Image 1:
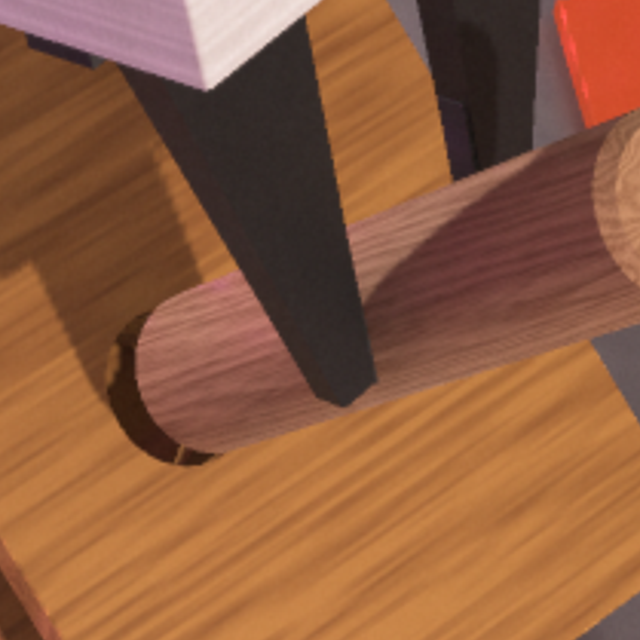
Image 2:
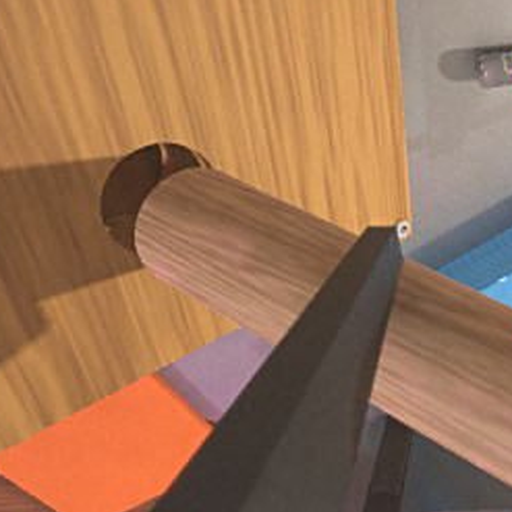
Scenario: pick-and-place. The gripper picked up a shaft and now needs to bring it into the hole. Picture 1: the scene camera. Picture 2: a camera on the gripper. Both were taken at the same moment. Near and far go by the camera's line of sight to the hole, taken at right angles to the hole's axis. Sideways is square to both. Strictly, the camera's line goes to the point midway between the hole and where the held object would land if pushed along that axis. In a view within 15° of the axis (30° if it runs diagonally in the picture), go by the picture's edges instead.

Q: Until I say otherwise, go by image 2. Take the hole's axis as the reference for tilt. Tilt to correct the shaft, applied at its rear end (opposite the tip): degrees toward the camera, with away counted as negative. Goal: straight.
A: 2°
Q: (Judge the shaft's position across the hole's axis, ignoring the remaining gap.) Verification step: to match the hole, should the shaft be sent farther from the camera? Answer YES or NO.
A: NO
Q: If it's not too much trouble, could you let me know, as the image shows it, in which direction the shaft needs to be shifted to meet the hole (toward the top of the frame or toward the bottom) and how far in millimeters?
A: Toward the top of the frame, 1.2 mm
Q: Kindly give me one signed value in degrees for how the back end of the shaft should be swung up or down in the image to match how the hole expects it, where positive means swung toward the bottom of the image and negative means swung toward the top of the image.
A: +3°
